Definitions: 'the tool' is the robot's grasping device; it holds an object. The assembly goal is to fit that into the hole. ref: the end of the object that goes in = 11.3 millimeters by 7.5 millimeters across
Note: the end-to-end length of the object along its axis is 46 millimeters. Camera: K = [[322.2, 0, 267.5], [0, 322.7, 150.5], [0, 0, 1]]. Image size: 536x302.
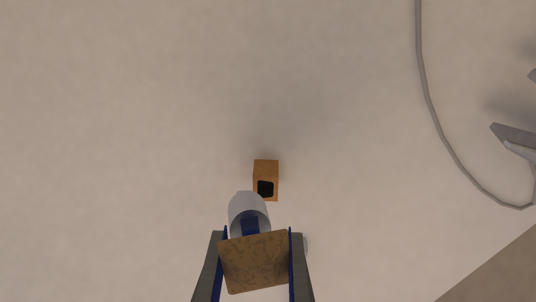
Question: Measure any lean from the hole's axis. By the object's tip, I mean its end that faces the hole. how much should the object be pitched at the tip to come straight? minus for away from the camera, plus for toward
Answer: +2°

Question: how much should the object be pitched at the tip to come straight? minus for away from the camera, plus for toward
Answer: +2°

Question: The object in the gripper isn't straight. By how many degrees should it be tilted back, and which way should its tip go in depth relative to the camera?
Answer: 2°, tip toward the camera

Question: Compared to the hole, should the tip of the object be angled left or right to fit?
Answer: Right.

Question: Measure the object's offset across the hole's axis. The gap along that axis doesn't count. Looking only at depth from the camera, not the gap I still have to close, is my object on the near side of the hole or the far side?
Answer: It's on the near side.

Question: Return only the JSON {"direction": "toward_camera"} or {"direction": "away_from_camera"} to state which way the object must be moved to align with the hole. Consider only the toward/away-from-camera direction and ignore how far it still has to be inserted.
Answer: {"direction": "away_from_camera"}

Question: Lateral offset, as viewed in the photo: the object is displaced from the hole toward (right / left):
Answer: Left

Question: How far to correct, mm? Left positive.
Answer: -10.4 mm

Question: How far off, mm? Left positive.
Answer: 10.4 mm
